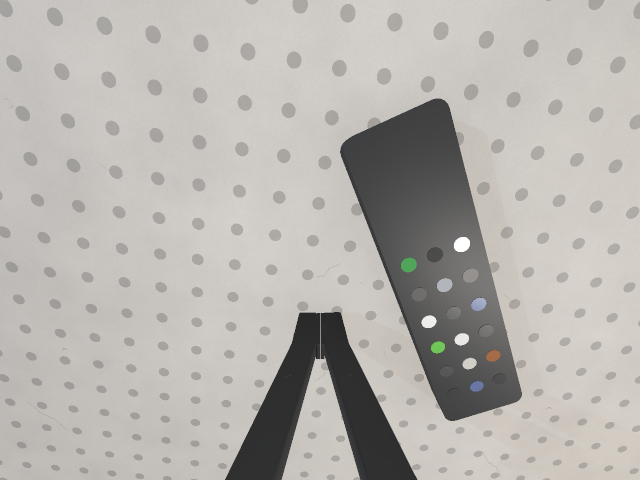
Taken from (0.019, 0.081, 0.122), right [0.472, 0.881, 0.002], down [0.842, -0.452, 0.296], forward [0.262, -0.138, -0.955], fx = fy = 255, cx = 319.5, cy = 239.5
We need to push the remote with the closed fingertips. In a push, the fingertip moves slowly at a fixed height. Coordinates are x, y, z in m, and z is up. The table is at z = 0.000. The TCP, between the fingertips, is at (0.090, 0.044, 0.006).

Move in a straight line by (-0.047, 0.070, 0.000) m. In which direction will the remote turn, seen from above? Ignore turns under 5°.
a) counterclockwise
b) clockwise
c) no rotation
b

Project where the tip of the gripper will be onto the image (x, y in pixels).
(411, 172)

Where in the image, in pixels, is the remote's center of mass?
(438, 283)
